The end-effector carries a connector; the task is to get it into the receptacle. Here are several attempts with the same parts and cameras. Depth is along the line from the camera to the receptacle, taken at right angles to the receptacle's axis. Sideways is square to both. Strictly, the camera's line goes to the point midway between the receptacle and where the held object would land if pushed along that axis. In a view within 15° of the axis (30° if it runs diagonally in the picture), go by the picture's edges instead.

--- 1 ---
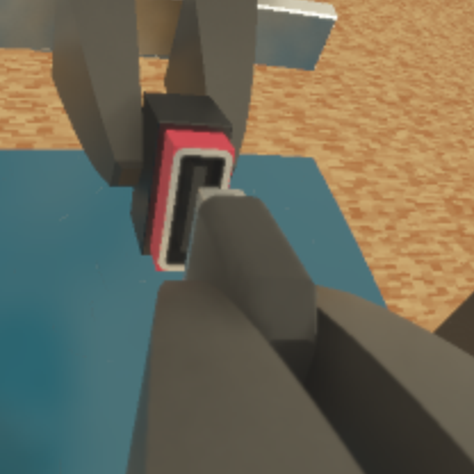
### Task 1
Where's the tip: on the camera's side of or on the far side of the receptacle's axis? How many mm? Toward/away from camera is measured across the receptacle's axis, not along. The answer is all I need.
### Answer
0.0 mm
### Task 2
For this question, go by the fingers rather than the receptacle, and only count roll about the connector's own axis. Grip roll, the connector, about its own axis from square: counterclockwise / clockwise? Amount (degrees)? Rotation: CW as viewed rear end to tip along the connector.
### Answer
0°
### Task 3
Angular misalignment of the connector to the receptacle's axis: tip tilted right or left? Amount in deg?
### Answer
0°
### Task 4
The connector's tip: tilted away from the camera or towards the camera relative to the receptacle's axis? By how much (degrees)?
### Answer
0°
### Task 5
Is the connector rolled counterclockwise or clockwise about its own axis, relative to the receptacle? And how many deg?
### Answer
0°
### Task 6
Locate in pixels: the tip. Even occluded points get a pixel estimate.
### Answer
(209, 247)

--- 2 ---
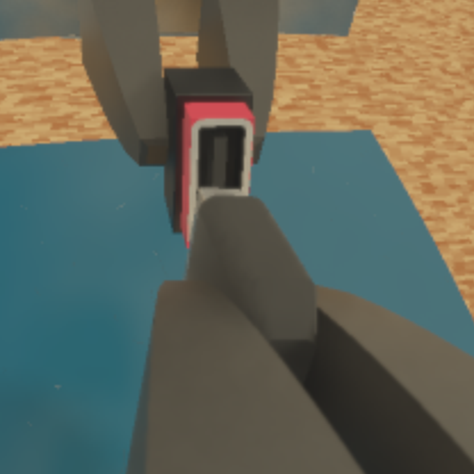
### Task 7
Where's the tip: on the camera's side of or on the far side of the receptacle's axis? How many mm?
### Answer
Far side, 4.0 mm
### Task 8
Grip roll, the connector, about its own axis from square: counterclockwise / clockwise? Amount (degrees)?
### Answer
0°
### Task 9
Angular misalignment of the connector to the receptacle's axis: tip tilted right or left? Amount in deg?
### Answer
Left, 4°
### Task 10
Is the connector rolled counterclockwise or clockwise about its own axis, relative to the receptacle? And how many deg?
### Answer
Clockwise, 6°
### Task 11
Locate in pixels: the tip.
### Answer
(209, 247)

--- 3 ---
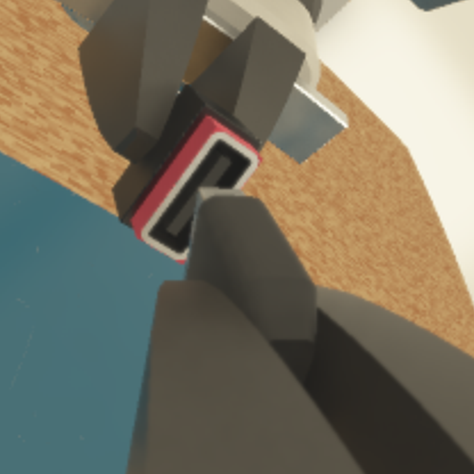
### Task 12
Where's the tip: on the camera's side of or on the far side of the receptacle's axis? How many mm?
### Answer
Far side, 2.1 mm
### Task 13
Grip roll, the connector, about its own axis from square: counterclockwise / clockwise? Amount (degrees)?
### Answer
0°
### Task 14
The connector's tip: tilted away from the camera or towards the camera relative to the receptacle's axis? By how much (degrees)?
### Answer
Towards, 4°
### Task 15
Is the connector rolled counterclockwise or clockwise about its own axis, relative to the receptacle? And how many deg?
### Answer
Counterclockwise, 29°
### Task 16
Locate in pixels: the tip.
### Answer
(209, 247)

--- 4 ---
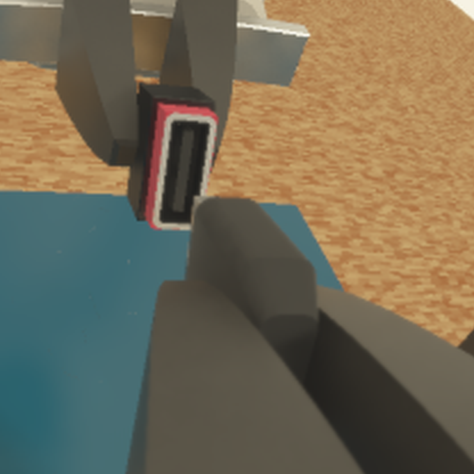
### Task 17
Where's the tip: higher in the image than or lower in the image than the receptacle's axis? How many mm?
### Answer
Lower, 4.6 mm
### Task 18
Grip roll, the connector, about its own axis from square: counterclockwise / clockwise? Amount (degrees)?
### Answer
0°
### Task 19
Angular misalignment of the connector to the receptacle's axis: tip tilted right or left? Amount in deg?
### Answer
0°
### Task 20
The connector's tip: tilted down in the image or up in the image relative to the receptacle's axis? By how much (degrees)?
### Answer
0°
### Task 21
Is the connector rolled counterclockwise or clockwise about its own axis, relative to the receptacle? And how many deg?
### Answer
Counterclockwise, 2°
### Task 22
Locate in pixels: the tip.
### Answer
(207, 257)

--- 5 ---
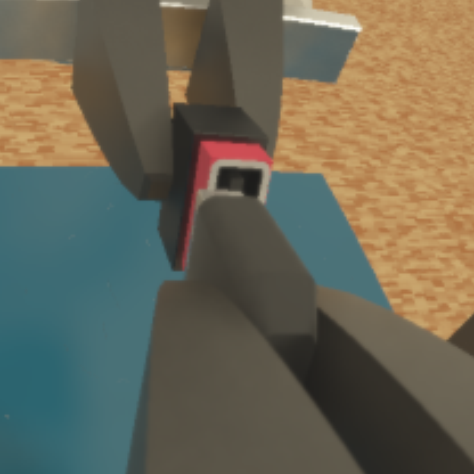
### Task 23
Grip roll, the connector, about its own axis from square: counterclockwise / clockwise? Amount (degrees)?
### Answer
0°
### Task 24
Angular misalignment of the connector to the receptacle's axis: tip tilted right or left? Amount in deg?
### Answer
0°
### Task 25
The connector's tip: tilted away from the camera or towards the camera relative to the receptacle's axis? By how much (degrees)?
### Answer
0°
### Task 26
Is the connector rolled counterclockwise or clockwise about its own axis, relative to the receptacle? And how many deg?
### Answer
0°
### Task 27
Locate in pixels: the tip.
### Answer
(209, 249)

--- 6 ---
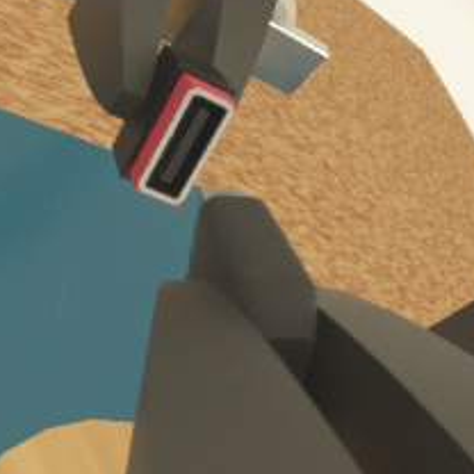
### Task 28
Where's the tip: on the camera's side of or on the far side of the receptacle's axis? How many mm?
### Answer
Far side, 3.1 mm
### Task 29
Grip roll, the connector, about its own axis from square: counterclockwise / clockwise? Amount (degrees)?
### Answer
0°
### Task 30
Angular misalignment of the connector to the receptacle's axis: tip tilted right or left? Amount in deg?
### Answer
Right, 1°
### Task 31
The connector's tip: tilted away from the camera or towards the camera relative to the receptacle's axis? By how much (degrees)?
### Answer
Away, 1°
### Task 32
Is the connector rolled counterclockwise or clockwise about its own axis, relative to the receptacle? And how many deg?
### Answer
Counterclockwise, 21°
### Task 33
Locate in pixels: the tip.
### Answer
(211, 248)

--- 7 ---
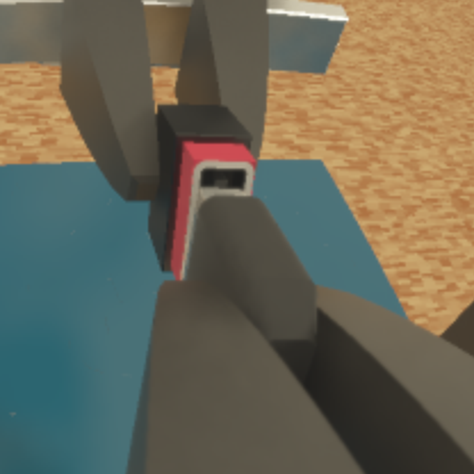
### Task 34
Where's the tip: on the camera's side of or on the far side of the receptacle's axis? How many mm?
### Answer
Camera's side, 1.5 mm
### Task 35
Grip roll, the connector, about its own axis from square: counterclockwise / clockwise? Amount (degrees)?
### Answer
0°
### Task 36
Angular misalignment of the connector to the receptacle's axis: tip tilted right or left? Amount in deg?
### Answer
Right, 1°
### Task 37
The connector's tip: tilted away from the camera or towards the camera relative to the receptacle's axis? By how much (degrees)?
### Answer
Towards, 1°
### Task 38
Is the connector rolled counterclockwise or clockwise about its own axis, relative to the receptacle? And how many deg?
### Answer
Clockwise, 2°
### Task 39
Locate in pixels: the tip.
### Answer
(209, 247)

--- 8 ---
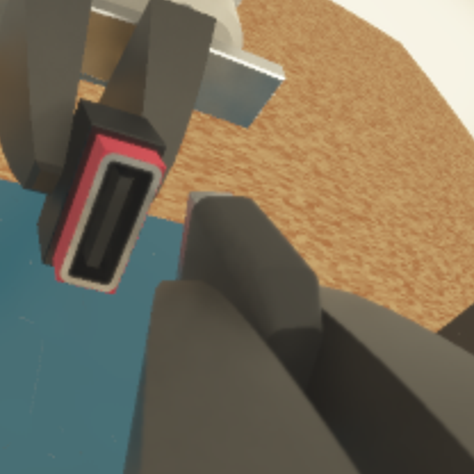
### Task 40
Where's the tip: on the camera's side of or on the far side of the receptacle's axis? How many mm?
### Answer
Far side, 7.5 mm
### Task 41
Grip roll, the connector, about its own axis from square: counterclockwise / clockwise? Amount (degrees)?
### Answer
0°
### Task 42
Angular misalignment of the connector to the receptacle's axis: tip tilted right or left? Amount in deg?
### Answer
Left, 1°
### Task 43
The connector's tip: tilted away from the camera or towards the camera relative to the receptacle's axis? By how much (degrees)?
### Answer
Towards, 1°
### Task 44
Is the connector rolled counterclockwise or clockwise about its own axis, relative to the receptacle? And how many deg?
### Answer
Counterclockwise, 15°
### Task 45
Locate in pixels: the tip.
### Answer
(200, 252)
